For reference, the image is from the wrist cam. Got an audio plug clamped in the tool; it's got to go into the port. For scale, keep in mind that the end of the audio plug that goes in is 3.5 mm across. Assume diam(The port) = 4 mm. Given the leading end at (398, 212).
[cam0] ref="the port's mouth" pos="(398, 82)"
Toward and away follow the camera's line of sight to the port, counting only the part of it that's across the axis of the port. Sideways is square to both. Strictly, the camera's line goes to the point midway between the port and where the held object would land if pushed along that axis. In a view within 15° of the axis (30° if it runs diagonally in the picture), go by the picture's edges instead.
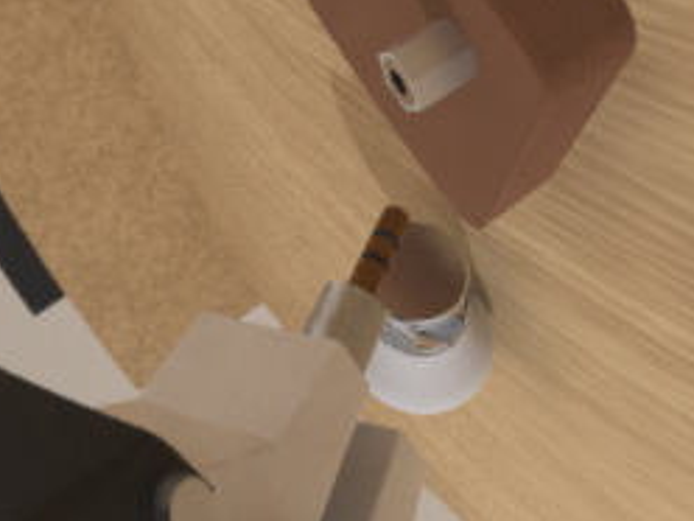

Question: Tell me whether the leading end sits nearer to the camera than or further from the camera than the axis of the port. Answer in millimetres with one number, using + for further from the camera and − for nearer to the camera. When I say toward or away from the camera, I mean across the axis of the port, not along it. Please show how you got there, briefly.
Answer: Leading end at (398, 212), port at (398, 82)
Gap along the axis ≈ 12.7 mm
Pushed straight in, it lands at (477, 158)
Its miss has a component of 27.3 px nearer to the camera
Scale that way ≈ 2.47 px/mm
Offset = 27.3 / 2.47 = 11.1 mm
Answer: -11.1
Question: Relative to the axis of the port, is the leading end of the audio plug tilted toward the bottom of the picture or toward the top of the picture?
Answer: up
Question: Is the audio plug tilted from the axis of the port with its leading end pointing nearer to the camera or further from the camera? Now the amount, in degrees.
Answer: further, 26°
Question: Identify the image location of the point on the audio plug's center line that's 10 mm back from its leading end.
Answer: (367, 276)
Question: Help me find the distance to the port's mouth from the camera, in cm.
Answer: 12.1 cm
